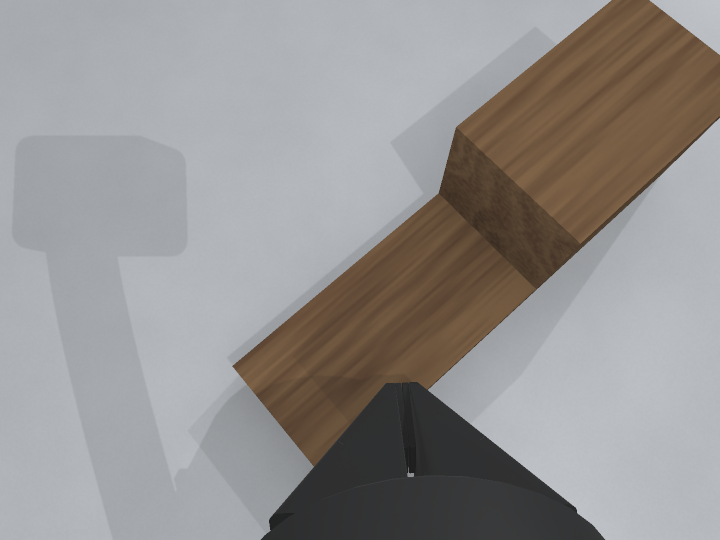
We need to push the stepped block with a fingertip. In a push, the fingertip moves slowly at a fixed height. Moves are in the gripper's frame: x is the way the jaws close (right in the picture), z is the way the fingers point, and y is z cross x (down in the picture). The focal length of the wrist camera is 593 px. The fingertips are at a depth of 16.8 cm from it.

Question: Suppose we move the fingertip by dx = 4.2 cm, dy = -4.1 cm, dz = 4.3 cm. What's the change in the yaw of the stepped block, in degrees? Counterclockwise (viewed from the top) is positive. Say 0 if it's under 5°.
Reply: 0

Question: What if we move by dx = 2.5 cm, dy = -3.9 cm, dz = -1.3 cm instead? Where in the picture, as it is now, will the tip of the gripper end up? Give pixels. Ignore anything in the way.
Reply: (514, 300)

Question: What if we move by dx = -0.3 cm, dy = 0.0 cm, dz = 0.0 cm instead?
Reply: (391, 395)

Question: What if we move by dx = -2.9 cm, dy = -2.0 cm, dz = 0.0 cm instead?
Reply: (293, 339)
